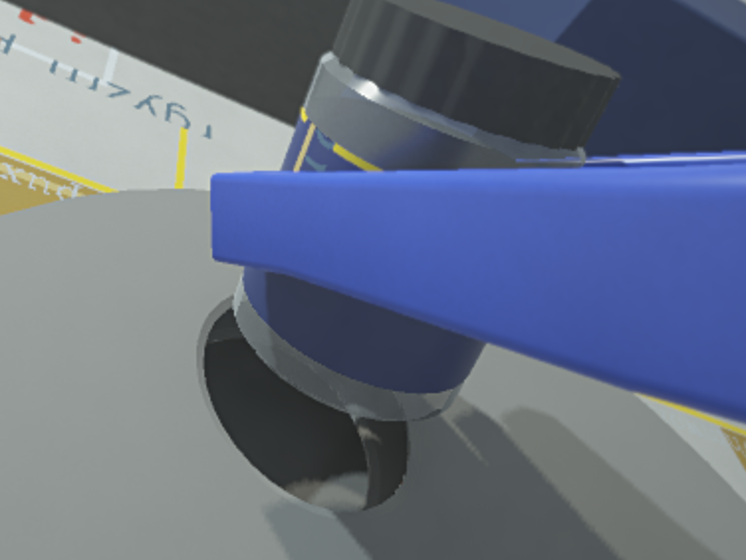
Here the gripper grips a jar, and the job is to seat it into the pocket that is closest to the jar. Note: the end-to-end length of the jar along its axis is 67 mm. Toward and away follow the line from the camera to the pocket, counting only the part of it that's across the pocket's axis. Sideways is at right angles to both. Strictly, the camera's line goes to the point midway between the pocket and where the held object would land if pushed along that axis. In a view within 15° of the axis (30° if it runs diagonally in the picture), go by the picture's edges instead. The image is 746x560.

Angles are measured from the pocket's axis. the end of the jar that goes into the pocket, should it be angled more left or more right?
left
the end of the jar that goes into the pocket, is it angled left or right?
right
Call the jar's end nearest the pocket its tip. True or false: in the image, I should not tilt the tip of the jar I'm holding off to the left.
False
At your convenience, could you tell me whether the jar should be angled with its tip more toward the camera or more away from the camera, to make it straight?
Away
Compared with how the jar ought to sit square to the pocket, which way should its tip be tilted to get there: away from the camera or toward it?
Away from the camera
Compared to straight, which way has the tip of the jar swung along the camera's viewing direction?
Toward the camera
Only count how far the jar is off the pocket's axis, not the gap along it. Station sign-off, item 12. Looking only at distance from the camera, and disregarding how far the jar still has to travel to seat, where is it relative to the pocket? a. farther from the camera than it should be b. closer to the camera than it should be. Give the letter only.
a
